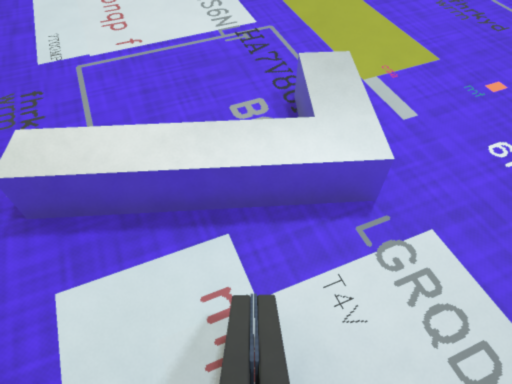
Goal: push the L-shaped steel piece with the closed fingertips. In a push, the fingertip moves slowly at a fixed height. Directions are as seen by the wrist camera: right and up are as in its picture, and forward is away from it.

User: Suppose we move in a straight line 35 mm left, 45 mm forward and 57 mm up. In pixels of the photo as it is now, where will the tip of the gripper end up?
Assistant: (172, 154)

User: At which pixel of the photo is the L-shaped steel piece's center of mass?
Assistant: (237, 149)

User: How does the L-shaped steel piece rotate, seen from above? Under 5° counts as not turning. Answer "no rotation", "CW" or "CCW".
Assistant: CW
